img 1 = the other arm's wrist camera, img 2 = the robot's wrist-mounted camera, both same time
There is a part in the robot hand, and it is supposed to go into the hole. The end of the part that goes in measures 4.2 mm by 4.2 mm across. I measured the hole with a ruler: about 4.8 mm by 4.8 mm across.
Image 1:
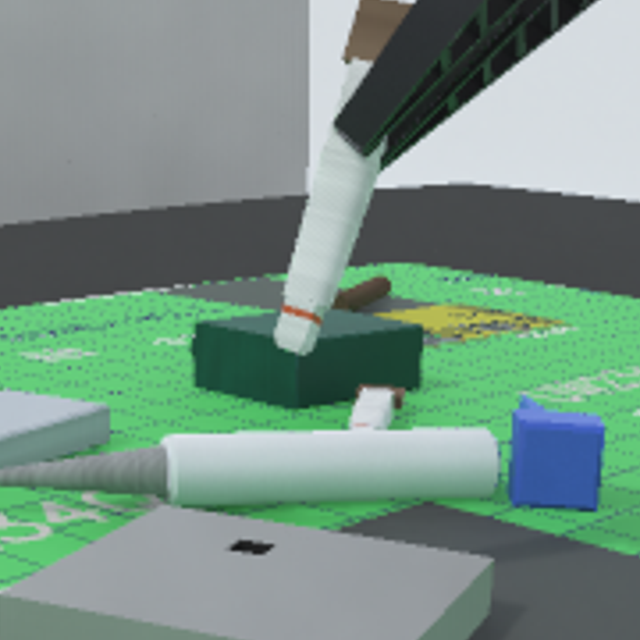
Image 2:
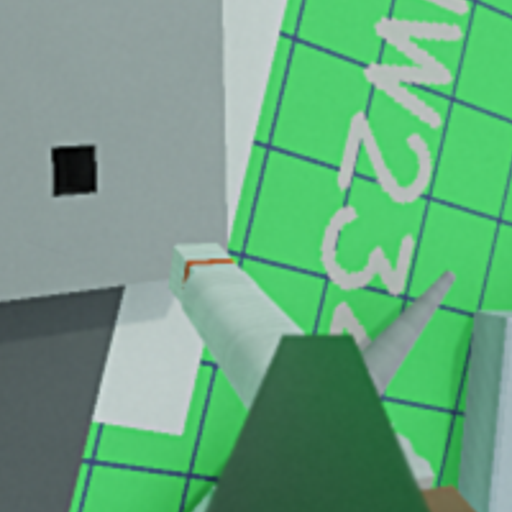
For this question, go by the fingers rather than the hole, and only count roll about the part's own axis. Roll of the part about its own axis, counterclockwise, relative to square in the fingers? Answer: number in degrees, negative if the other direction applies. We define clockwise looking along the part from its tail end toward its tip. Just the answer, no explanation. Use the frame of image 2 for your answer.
-10
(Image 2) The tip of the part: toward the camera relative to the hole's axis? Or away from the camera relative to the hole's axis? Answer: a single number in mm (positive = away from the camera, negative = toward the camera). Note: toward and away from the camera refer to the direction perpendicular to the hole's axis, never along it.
-1
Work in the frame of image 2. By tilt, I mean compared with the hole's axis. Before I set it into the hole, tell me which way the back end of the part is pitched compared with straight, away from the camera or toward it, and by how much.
Toward the camera by 6°
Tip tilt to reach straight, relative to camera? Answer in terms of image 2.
6° toward the camera.
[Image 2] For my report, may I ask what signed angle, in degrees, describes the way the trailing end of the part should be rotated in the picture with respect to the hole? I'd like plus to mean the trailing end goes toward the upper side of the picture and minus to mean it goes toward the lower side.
+21°
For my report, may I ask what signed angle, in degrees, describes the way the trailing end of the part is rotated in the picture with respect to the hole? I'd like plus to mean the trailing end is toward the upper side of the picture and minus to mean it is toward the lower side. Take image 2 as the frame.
-21°
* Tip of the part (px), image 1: [290, 350]
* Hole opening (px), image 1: [251, 547]
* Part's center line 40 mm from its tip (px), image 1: [379, 66]
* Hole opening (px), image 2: [74, 170]
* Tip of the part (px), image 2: [187, 258]
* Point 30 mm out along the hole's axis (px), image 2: [234, 193]
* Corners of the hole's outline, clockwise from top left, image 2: [53, 148], [94, 146], [95, 191], [54, 194]
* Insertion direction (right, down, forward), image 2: [-0.60, -0.10, 0.79]
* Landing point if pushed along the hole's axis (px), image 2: [58, 230]
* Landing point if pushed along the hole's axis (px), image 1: [283, 538]
